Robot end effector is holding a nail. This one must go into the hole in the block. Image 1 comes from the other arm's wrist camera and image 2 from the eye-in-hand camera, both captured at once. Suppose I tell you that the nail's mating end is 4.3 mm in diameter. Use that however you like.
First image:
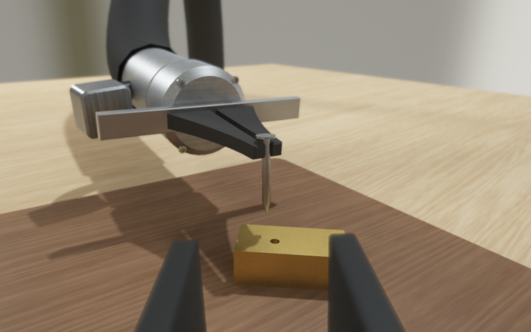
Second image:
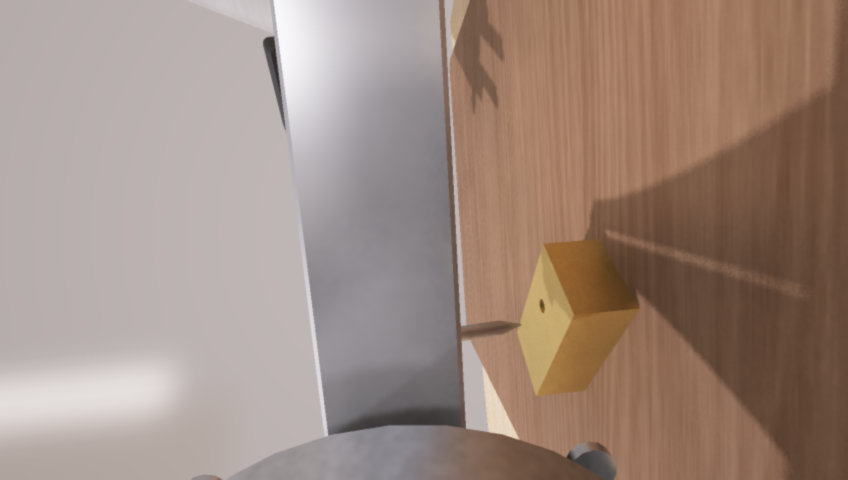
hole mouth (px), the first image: (274, 241)
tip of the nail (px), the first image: (266, 213)
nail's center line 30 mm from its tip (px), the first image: (265, 153)
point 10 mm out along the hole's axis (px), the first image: (275, 222)
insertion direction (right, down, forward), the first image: [-0.03, 0.94, 0.34]
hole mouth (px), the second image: (542, 306)
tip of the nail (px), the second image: (521, 324)
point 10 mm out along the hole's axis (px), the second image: (511, 308)
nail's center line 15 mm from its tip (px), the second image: (472, 331)
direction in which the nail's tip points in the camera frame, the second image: [0.98, -0.10, 0.16]
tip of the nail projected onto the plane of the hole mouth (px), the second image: (554, 321)
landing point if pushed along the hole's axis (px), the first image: (265, 231)
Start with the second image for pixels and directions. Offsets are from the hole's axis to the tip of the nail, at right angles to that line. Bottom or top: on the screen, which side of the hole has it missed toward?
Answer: bottom
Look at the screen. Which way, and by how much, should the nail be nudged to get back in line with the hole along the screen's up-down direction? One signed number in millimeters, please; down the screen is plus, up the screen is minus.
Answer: -5.0 mm
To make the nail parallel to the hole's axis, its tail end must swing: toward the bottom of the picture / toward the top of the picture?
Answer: up
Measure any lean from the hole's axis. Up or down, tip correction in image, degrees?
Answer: Down 3°
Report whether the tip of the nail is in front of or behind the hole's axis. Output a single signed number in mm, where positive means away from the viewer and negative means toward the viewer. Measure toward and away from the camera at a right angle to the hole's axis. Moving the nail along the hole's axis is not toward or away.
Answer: -8.7
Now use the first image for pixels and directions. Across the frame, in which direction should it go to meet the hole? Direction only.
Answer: right
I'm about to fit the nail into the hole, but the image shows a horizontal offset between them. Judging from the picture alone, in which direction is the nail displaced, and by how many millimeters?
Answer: Left, 4.5 mm.
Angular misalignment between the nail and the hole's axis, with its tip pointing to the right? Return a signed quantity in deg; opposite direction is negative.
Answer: 3
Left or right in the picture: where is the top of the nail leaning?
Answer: Left
